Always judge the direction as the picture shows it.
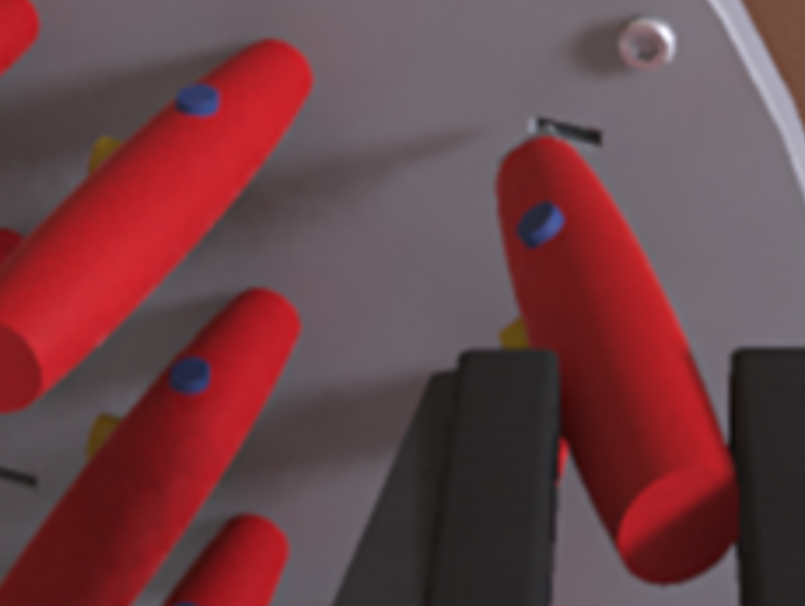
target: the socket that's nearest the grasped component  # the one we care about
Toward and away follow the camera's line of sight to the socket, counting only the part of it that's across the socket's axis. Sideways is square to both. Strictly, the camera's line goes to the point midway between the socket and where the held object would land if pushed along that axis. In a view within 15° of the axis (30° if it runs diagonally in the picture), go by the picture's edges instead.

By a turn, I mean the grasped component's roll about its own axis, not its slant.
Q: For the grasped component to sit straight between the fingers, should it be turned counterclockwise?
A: No
